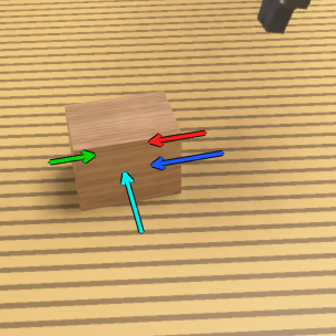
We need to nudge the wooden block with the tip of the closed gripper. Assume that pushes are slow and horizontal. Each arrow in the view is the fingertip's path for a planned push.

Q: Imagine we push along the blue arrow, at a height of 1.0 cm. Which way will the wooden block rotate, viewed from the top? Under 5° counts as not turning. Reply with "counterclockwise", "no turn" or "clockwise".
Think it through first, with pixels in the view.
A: The push goes from (221, 153) to (153, 164).
In the view, it goes mostly left.
The center of mass is at (123, 149). Projected to the push's height, it's at (124, 169).
The push's line passes through the center of mass.
Pushing left, through the center of mass, slides it with almost no turn.
Answer: no turn
